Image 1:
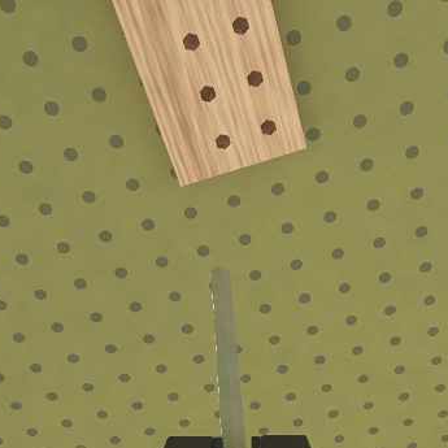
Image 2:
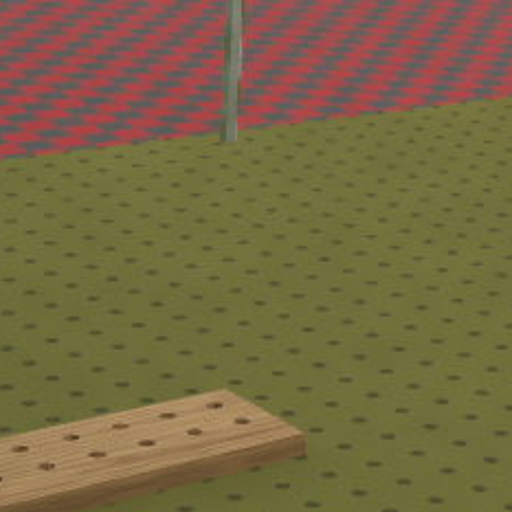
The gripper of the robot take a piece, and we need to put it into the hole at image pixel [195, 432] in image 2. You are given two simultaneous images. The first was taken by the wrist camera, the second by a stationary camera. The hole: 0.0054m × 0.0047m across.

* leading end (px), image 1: (220,273)
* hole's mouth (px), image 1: (207,94)
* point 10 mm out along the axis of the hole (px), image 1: (209,105)
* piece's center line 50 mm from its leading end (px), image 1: (232,431)
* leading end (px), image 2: (227,141)
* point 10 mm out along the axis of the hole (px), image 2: (194,400)
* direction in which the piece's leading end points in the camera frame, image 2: [-0.15, 0.90, 0.41]
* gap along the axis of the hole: 87.2 mm
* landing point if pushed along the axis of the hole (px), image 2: (233,429)
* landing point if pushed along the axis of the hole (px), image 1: (204,129)
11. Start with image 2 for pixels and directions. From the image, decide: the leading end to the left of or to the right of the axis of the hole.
right
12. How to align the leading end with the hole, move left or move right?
left
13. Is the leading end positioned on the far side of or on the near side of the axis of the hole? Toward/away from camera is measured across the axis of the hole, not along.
far side
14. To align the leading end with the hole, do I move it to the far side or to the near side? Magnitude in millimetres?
near side, 1.6 mm
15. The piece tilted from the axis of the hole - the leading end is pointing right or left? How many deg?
left, 4°
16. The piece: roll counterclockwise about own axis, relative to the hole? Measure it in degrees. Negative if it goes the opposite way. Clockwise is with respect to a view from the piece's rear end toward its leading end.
-16
